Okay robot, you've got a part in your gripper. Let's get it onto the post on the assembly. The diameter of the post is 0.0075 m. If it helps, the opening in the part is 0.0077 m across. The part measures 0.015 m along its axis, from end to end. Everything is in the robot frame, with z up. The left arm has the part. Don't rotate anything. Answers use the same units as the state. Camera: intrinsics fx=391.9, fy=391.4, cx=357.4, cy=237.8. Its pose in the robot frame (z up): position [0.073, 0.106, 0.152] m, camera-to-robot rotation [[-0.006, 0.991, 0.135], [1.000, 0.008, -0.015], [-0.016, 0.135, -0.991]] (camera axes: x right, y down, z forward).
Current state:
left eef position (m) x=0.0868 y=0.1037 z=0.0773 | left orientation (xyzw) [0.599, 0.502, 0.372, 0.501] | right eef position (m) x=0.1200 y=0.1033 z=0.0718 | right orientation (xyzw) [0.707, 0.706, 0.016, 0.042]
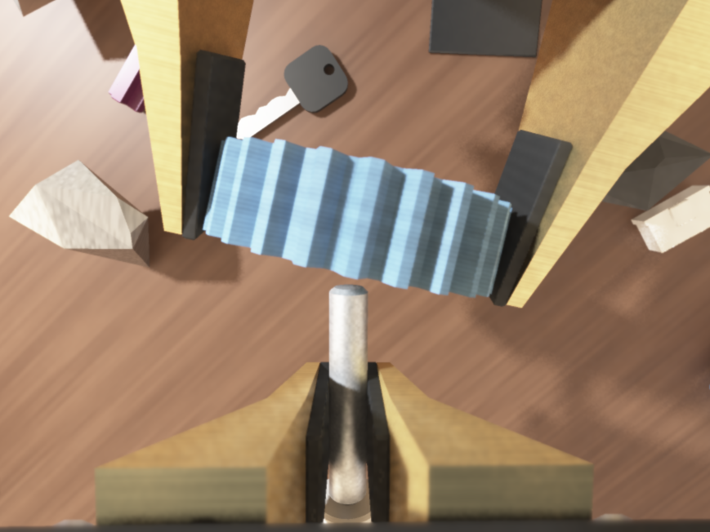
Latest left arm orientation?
[0.599, 0.502, 0.372, 0.501]
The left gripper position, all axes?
x=0.0868 y=0.1037 z=0.0773
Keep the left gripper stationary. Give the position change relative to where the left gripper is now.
x=0.0000 y=0.0000 z=0.0000
